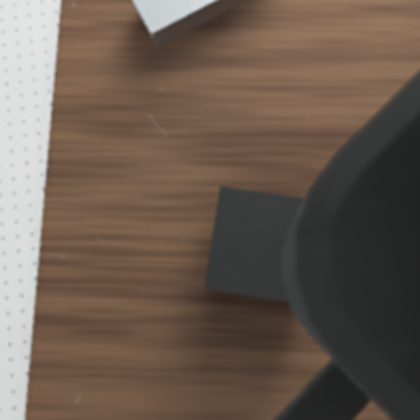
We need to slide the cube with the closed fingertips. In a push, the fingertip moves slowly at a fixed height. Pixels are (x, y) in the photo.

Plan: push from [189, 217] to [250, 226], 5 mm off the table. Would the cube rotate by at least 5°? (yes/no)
yes

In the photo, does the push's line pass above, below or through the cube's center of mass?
Above it

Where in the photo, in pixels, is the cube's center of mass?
[262, 246]
